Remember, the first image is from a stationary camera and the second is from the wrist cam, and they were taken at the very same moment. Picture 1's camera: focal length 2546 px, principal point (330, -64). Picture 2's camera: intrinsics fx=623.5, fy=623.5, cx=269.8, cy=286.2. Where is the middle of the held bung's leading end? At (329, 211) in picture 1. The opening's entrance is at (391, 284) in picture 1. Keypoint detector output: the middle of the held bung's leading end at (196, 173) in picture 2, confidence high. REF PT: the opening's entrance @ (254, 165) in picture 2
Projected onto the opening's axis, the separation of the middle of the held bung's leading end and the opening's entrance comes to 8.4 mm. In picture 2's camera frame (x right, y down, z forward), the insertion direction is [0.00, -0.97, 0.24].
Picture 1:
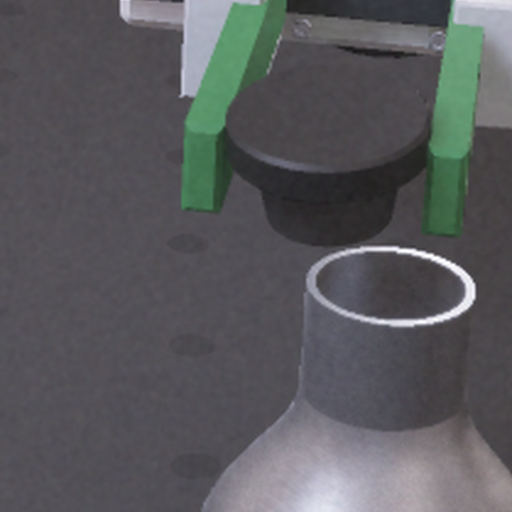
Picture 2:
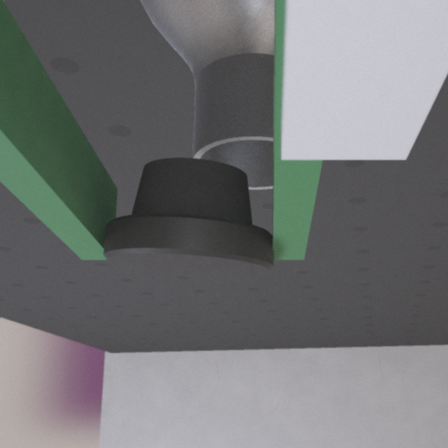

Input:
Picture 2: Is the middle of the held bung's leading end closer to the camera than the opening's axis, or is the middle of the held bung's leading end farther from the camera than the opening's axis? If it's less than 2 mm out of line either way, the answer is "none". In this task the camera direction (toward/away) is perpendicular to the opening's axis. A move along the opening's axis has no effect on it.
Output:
Closer
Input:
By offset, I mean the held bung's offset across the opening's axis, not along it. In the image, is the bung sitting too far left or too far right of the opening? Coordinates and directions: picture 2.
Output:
Left
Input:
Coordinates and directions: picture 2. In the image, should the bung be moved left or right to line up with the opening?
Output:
Right
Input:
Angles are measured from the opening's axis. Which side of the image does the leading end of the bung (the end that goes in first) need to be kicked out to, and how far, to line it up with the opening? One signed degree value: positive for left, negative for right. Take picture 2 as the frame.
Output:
2.5°
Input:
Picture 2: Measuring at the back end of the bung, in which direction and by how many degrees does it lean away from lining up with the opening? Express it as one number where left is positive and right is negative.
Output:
+2.5°
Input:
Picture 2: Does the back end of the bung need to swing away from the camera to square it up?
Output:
No
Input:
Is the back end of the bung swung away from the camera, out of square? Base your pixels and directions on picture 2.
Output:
Yes
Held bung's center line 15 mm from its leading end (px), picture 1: (328, 149)
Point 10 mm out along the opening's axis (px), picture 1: (394, 240)
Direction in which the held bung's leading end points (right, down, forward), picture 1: [0.01, 0.89, 0.45]
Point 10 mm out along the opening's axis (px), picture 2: (254, 199)
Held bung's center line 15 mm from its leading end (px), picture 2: (191, 232)
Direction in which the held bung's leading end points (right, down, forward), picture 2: [0.05, -0.99, 0.10]
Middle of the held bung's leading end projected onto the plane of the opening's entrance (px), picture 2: (196, 143)
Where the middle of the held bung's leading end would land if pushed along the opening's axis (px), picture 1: (326, 248)
